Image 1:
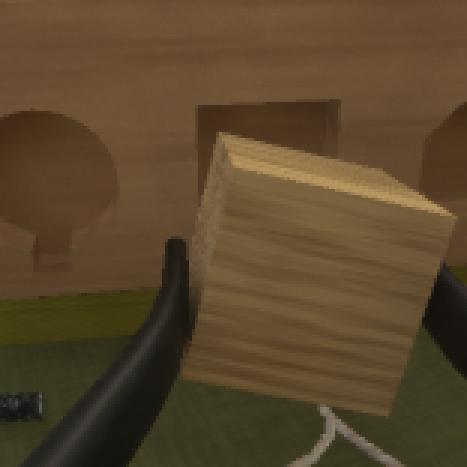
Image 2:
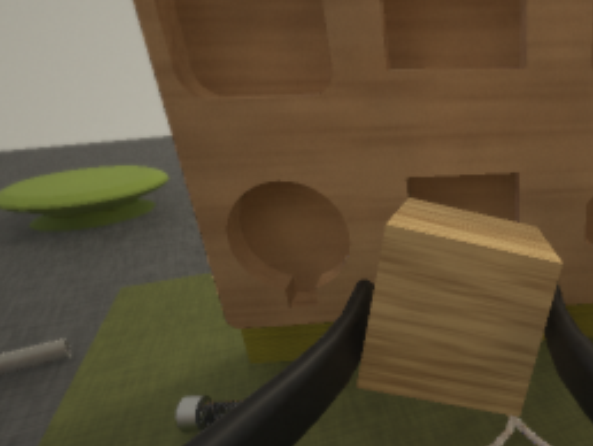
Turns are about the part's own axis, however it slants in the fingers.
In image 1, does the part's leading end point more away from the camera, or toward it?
Away
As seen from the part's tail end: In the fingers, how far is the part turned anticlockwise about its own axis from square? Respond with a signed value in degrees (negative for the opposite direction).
-15
